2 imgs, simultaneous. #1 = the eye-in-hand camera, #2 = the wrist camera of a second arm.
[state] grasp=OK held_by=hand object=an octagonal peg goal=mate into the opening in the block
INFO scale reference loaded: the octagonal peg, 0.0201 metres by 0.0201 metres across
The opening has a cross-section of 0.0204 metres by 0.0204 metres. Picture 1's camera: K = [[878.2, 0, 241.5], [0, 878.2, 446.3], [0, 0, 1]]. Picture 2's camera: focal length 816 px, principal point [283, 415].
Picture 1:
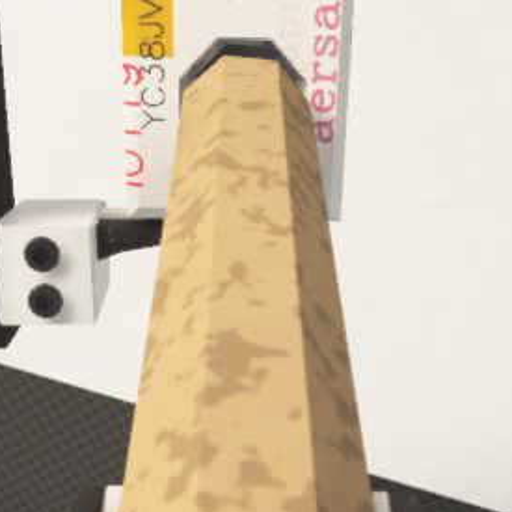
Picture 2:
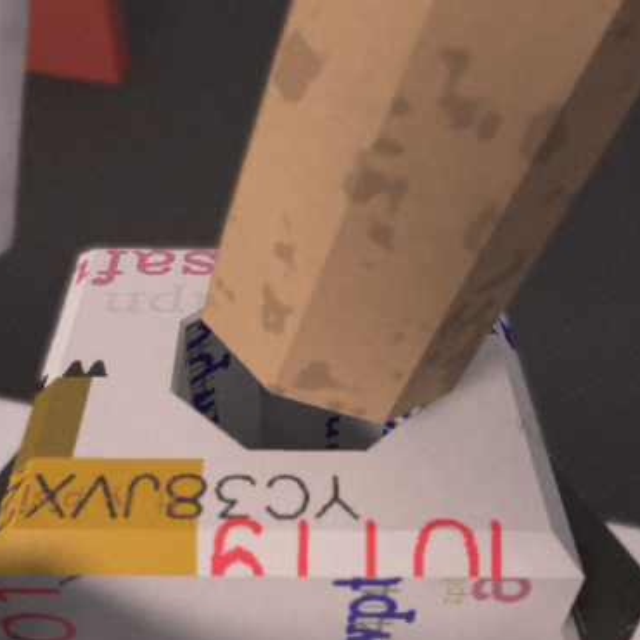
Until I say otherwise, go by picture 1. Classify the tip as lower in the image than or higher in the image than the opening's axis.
Lower
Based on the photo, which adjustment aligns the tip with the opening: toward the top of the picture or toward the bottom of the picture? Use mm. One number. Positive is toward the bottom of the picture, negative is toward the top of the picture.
-2
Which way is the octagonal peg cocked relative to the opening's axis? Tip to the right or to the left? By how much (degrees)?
0°
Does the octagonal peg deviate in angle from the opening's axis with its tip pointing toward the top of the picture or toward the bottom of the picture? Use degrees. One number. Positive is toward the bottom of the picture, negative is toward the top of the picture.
-17
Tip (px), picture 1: [244, 122]
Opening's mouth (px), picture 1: [243, 108]
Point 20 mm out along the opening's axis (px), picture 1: [243, 115]
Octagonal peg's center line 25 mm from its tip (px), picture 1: [244, 189]
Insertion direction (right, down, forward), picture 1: [0.01, -0.40, 0.92]
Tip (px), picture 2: [331, 322]
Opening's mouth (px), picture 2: [305, 354]
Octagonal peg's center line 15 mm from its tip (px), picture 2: [407, 153]
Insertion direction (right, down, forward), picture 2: [0.00, 0.71, 0.71]
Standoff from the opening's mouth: 3 mm
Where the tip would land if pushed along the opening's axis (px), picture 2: [329, 353]
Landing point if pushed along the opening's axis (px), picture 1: [245, 121]
